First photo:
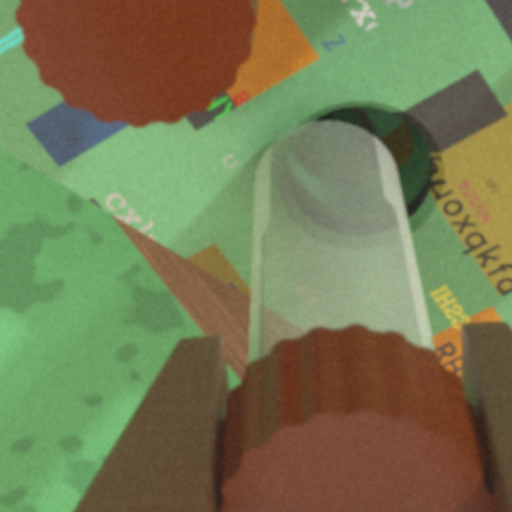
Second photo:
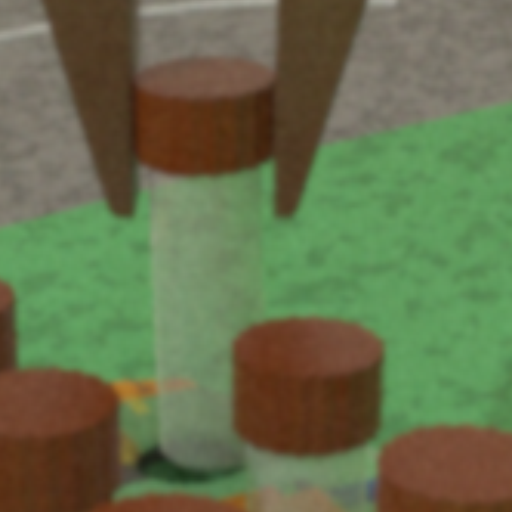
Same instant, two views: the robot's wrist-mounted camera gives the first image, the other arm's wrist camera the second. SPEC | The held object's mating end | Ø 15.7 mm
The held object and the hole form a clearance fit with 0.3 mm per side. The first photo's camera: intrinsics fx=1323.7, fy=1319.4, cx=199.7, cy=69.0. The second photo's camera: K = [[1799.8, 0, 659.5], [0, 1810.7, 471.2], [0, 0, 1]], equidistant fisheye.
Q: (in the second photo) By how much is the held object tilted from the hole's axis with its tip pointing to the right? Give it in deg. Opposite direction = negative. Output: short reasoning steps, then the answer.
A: Tip at (213, 447)
50 mm back along its center line: (205, 126)
If it were straight, that would be at (214, 121)
The difference has a component of 9.6 px to the left
At about 7.2 px/mm, that's 9.6 / 7.2 = 1.3 mm
Its rear end leans asin(1.3 / 50) = 1° that way, so its tip points to the right
Answer: 1
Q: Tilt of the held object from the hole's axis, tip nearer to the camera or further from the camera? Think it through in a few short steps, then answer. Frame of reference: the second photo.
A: Tip at (213, 447)
50 mm back along its center line: (205, 126)
If it were straight, that would be at (214, 121)
The difference has a component of 4.3 px nearer to the camera
At about 2.03 px/mm, that's 4.3 / 2.03 = 2.1 mm
Its rear end leans asin(2.1 / 50) = 2° that way, so its tip points further from the camera
Answer: Further
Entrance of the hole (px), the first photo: (359, 177)
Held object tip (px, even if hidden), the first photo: (326, 183)
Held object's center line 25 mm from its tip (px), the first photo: (336, 297)
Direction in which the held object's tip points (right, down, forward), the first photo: [0.05, -0.34, 0.94]
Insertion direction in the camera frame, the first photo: [0.07, -0.39, 0.92]
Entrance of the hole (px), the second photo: (189, 456)
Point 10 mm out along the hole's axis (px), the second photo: (188, 394)
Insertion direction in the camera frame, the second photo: [-0.10, 0.89, 0.44]
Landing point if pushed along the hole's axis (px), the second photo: (213, 457)
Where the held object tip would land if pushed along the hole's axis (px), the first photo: (326, 176)
